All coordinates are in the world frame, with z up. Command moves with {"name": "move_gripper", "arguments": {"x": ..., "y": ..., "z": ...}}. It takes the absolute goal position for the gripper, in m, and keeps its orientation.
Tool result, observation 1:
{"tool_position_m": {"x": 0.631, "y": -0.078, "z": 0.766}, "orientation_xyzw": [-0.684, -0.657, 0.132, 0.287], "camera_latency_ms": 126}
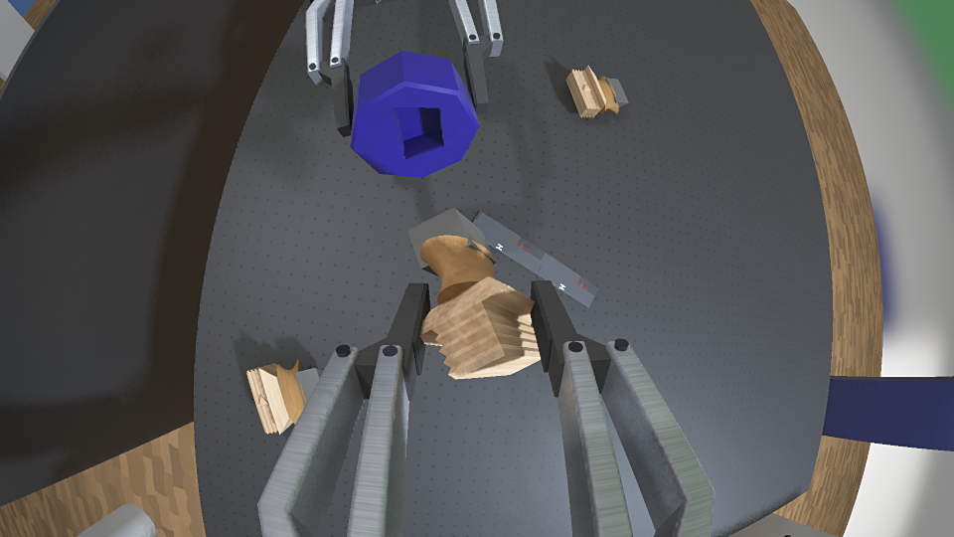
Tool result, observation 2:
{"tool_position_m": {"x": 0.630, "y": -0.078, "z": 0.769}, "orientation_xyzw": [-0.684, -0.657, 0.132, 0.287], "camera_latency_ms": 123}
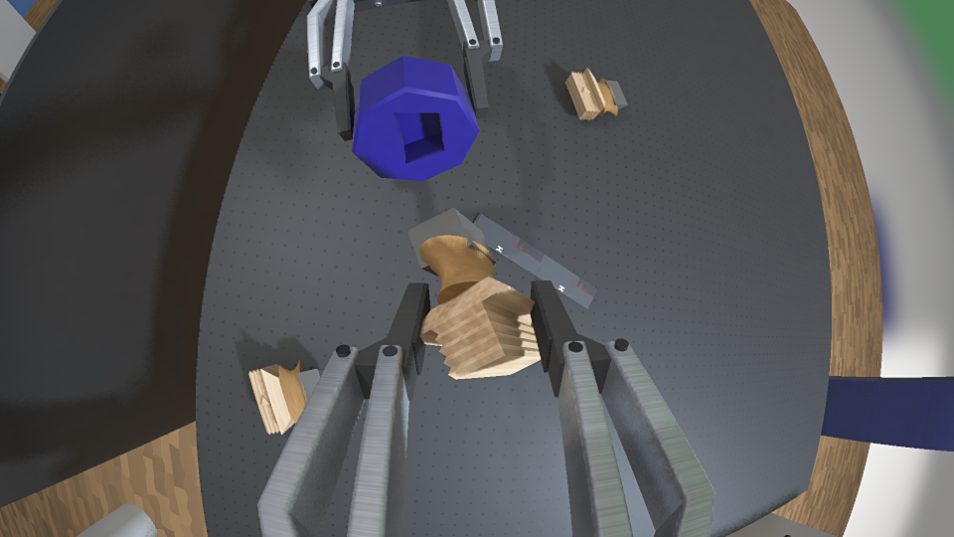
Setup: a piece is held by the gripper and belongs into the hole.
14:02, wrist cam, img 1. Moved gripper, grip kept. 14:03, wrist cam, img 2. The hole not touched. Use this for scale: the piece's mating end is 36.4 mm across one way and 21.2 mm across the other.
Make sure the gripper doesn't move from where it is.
{"name": "move_gripper", "arguments": {"x": 0.630, "y": -0.078, "z": 0.769}}

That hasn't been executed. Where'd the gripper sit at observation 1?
{"x": 0.631, "y": -0.078, "z": 0.766}
